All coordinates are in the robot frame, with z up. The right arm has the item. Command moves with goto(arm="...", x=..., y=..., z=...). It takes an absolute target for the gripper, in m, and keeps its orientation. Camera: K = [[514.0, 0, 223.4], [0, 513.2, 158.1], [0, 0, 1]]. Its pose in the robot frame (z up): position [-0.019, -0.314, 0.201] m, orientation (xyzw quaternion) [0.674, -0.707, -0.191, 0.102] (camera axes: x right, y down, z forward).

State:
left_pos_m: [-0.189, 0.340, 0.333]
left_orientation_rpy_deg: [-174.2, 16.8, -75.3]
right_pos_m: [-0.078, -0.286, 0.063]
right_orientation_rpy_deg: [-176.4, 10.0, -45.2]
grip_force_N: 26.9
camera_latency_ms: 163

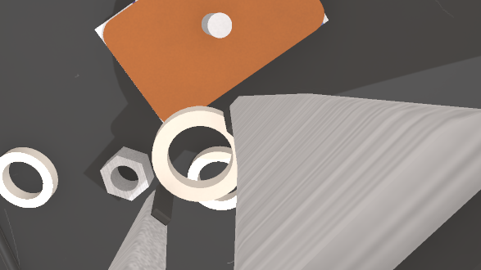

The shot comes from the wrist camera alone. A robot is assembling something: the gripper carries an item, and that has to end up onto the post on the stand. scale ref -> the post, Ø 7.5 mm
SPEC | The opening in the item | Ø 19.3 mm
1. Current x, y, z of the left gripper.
[-0.189, 0.340, 0.333]
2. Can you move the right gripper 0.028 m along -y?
goto(arm="right", x=-0.078, y=-0.314, z=0.063)
